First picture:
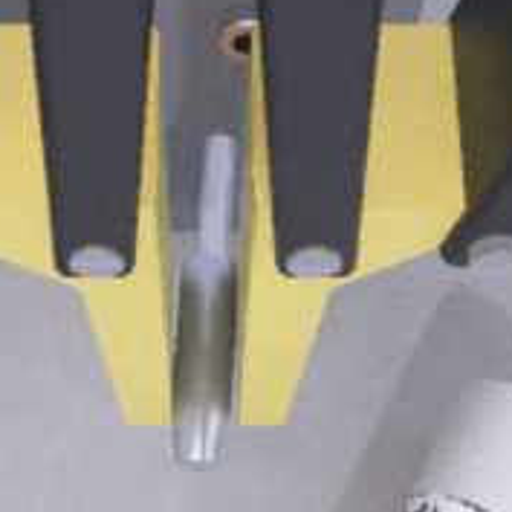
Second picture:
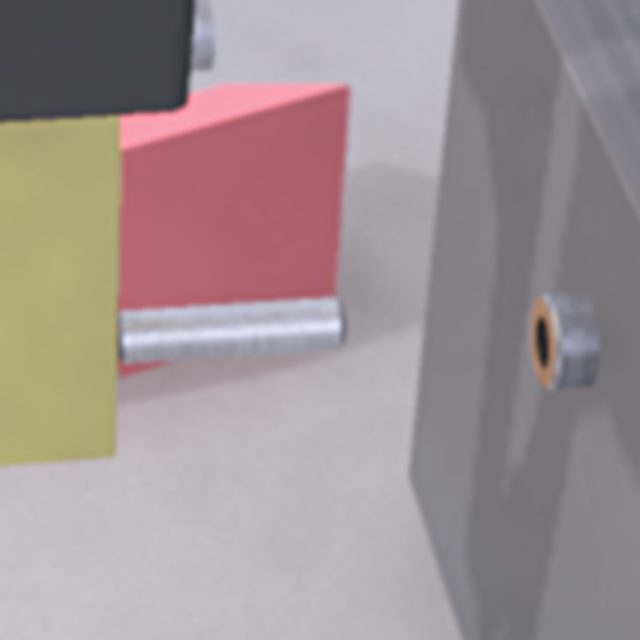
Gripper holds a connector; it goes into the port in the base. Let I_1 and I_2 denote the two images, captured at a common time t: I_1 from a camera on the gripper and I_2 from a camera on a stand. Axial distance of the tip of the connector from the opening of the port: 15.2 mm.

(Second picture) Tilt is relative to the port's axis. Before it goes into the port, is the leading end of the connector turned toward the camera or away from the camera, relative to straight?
toward

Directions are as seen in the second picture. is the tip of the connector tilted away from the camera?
no

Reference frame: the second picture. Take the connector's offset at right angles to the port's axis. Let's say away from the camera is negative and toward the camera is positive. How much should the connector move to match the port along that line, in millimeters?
+2.6 mm

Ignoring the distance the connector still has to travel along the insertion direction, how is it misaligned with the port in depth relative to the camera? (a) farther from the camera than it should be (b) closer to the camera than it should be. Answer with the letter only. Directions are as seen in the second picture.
a
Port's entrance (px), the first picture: (248, 43)
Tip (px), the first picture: (220, 139)
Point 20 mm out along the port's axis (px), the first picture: (250, 173)
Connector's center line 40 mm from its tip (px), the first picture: (198, 437)
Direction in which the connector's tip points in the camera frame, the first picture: [0.07, -0.96, 0.28]
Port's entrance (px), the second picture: (543, 342)
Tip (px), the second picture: (344, 323)
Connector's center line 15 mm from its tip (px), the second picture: (153, 335)
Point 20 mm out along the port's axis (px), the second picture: (293, 361)
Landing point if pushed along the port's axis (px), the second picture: (532, 309)
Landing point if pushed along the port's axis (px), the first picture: (220, 41)

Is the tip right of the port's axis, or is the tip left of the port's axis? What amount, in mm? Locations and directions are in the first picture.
Left, 3.7 mm

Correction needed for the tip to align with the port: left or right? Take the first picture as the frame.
Right
